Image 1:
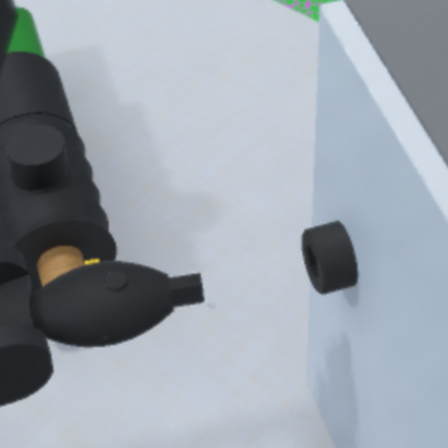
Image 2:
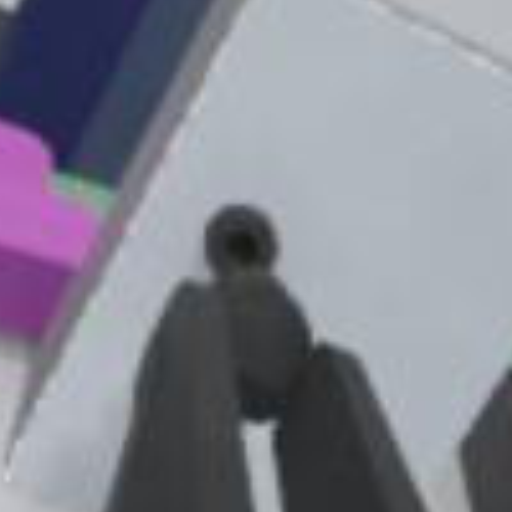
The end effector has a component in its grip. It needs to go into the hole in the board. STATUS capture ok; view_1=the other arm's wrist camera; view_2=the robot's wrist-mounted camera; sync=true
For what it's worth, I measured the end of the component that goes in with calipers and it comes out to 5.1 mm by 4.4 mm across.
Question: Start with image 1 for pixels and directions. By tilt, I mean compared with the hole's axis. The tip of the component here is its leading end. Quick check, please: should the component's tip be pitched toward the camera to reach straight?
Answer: No

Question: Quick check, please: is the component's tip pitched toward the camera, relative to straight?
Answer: Yes

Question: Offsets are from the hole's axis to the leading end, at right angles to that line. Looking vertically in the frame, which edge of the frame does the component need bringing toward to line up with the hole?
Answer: The bottom edge

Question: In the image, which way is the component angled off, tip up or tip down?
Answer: Tip down

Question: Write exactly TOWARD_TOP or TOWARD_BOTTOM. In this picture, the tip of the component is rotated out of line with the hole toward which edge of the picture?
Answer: TOWARD_BOTTOM

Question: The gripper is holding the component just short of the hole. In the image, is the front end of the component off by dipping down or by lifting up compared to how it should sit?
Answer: down

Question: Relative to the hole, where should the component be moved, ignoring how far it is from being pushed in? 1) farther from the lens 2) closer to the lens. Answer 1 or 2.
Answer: 1

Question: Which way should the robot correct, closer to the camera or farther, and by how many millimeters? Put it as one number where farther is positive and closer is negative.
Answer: +2 mm

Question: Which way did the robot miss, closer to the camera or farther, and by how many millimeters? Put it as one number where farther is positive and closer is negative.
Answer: -2 mm
